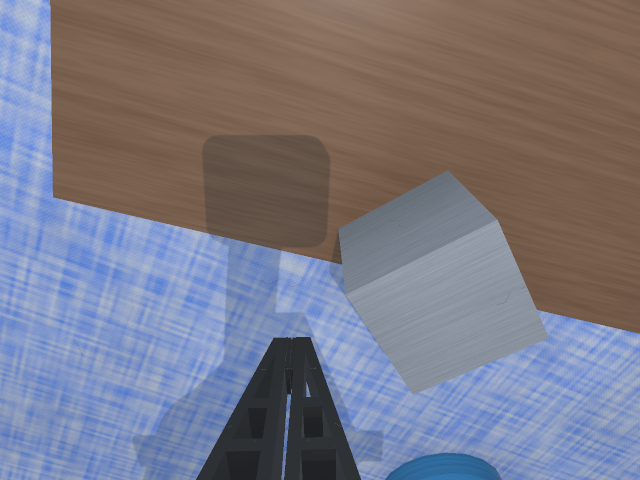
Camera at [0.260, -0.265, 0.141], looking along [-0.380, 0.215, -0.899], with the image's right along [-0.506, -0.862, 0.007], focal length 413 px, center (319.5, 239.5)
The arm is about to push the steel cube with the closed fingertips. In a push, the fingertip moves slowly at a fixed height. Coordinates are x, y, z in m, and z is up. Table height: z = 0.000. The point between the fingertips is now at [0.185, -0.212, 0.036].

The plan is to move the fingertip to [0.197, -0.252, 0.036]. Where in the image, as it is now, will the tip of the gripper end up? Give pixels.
[386, 270]

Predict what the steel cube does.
It slides, and turns clockwise by about 30° (seen from above).
